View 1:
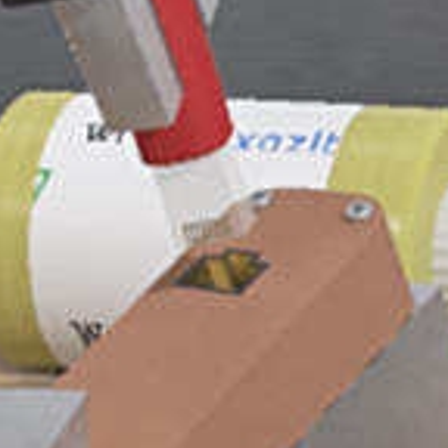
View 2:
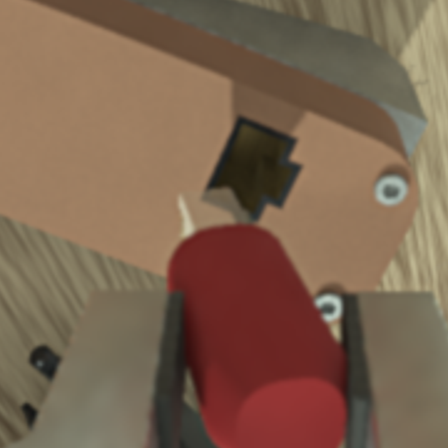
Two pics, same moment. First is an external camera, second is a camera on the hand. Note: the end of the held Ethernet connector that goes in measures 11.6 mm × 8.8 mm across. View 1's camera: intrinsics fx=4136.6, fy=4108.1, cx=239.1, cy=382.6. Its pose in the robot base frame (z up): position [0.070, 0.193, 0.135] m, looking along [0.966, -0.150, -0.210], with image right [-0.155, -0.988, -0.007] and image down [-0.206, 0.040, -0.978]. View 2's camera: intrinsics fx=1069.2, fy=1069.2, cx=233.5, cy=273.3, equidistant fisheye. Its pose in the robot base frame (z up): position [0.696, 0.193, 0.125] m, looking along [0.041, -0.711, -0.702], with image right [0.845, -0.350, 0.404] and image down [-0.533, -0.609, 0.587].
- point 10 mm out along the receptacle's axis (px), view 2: (247, 200)
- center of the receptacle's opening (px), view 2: (248, 170)
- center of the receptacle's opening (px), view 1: (221, 274)
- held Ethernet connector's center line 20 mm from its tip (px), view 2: (235, 299)

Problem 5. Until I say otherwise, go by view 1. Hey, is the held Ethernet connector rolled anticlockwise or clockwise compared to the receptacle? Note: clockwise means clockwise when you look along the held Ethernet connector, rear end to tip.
anticlockwise
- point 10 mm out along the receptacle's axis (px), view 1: (203, 224)
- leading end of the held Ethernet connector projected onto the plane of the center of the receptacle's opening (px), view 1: (238, 291)
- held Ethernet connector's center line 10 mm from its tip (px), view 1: (198, 177)

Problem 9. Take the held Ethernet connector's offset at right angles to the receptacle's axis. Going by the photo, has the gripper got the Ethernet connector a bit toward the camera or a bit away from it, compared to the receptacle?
A bit toward the camera, 6.6 mm.

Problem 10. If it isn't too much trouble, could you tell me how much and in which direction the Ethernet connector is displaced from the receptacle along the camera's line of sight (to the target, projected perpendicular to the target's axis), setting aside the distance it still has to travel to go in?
6.6 mm toward the camera
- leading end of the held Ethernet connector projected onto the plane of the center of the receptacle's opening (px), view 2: (209, 195)
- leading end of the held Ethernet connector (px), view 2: (205, 230)

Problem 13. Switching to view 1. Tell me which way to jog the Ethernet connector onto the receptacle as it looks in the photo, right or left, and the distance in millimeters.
Left, 1.5 millimeters

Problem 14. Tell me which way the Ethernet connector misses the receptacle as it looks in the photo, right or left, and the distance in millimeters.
Right, 1.5 millimeters
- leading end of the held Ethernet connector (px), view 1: (217, 235)

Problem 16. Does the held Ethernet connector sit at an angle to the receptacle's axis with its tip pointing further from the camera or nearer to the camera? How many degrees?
13 deg nearer

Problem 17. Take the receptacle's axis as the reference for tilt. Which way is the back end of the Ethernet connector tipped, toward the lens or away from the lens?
Away from the lens
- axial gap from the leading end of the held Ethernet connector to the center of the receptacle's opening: 11.0 mm

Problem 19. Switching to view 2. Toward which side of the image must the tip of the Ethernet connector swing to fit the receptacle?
Right

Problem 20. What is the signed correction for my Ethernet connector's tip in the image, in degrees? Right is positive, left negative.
12°

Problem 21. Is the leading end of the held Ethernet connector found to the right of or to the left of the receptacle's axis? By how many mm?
5.2 mm left

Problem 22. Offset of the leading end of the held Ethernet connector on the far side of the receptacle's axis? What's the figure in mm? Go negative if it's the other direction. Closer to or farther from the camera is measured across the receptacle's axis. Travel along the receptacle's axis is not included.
4.3
